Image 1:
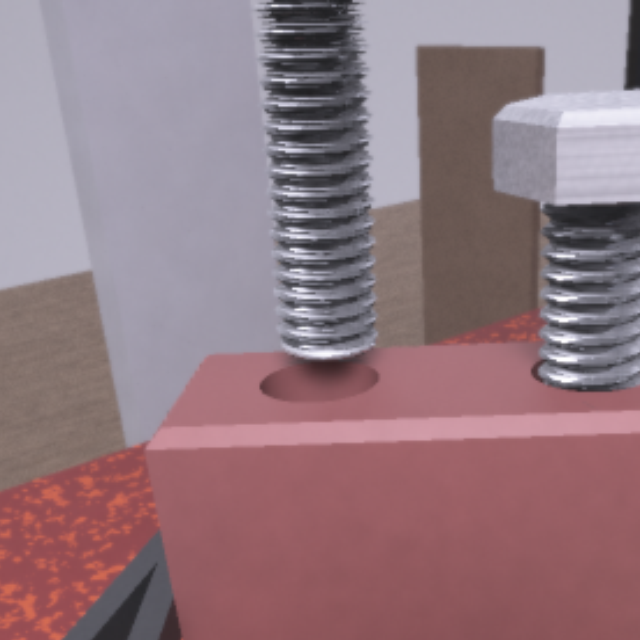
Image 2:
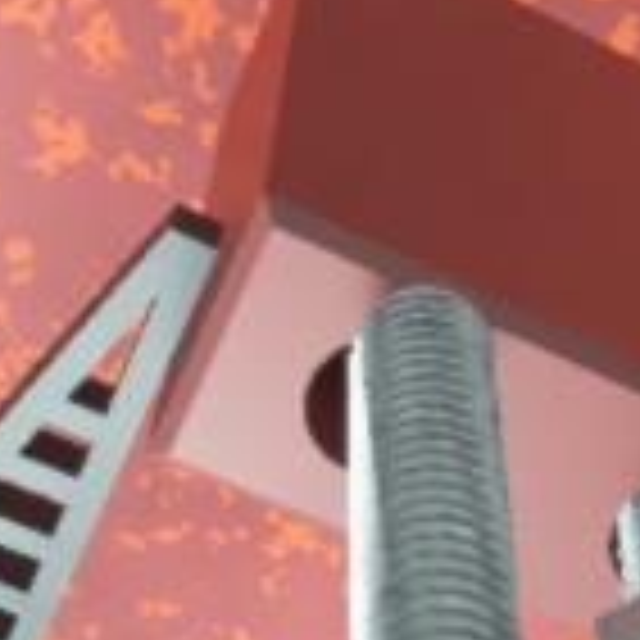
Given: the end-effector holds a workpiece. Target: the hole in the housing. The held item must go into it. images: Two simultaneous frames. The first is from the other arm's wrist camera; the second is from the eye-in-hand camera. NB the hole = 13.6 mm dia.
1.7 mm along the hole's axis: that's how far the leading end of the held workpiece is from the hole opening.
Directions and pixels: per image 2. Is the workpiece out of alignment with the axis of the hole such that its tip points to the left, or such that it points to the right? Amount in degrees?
left, 2°
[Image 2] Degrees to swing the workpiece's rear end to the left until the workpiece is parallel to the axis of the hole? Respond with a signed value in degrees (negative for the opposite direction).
2
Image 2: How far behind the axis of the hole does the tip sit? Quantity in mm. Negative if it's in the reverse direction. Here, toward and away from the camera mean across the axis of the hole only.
-7
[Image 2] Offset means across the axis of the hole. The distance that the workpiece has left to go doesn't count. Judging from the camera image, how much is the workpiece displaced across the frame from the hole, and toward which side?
3 mm toward the right
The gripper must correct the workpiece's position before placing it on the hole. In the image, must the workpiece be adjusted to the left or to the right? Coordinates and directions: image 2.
To the left
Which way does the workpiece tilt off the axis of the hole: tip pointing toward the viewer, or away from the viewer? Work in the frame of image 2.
toward
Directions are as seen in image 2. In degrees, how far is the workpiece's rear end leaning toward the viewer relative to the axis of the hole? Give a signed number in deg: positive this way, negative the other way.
-2
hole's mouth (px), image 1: (319, 380)
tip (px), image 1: (328, 344)
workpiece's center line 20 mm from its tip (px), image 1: (318, 166)
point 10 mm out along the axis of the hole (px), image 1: (310, 292)
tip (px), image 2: (422, 347)
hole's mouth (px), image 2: (380, 409)
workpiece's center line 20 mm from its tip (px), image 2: (429, 475)
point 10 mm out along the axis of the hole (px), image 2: (377, 467)
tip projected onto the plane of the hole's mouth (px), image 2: (422, 338)
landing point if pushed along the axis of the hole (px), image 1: (329, 358)
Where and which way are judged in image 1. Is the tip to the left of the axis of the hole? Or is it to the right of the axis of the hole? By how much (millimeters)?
right, 1 mm
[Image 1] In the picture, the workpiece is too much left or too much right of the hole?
Too much right
